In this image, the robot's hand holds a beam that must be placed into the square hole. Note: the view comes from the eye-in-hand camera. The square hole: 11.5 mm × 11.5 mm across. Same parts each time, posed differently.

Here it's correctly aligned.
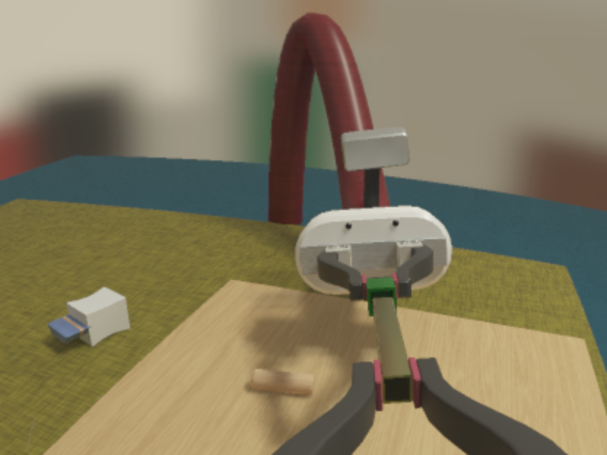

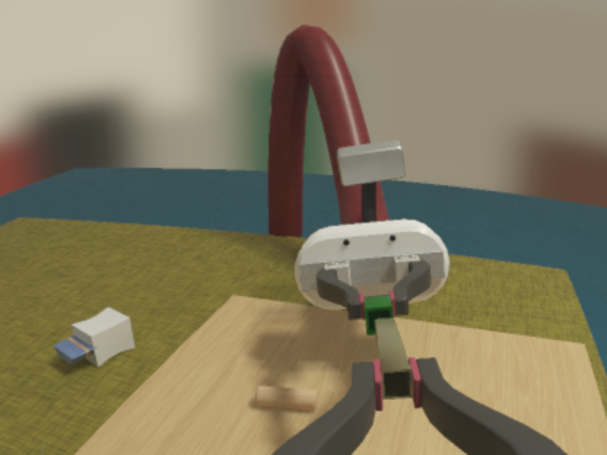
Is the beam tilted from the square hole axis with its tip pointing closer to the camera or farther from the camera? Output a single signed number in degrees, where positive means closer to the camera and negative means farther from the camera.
-7
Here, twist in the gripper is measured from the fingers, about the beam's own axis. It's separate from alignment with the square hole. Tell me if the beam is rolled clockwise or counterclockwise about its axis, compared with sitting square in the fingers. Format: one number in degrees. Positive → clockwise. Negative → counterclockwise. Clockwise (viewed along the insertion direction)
0
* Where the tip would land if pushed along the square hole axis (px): (383, 320)

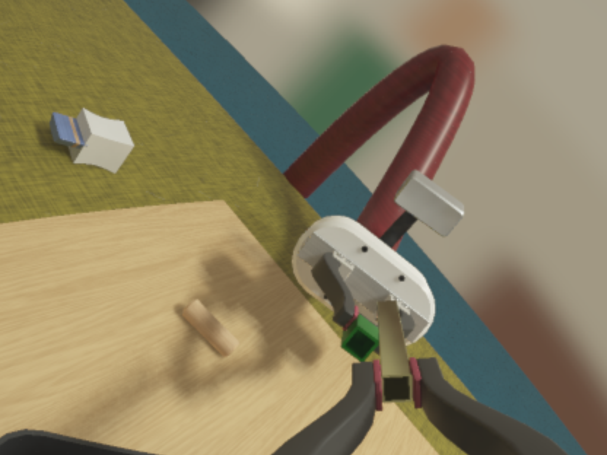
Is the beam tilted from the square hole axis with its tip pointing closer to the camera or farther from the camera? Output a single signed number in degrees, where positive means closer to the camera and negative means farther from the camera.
0
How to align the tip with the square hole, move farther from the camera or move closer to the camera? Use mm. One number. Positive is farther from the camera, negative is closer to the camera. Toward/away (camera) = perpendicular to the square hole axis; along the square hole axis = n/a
17
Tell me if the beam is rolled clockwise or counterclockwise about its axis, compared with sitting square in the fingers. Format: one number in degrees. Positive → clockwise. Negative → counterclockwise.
0
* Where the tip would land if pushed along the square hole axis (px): (387, 310)

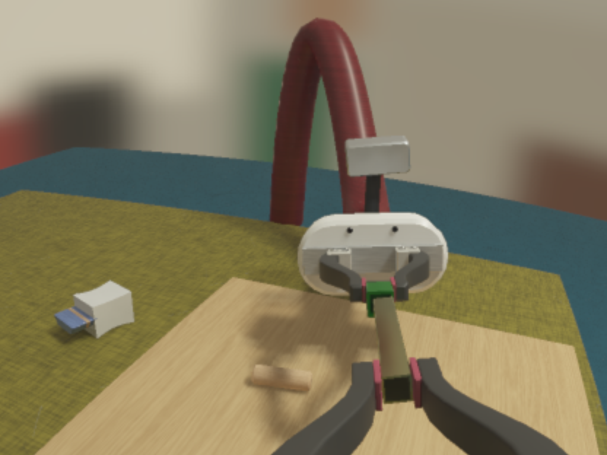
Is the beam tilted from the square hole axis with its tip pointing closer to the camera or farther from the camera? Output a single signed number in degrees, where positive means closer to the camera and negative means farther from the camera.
0
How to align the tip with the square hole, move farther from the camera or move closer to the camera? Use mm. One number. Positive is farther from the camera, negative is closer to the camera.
6
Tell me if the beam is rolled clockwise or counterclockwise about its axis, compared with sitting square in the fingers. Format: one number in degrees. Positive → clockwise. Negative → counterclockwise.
-3
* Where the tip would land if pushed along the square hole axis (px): (381, 294)
